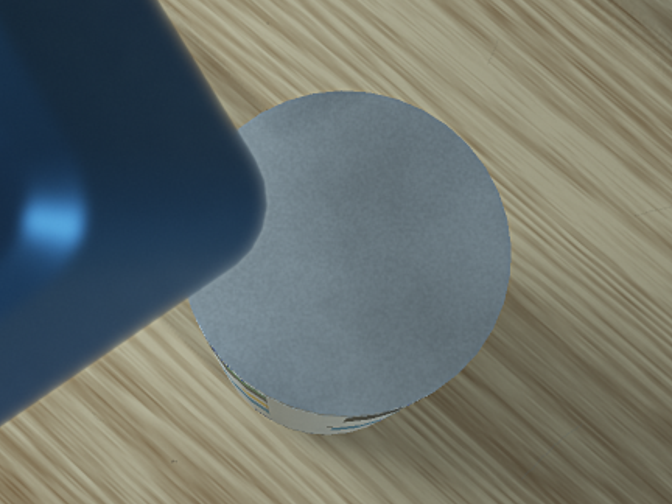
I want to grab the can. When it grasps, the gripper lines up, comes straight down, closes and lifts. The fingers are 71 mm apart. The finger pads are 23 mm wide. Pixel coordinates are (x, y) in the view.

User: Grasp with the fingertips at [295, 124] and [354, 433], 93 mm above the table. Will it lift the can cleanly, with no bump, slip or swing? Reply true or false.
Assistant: true
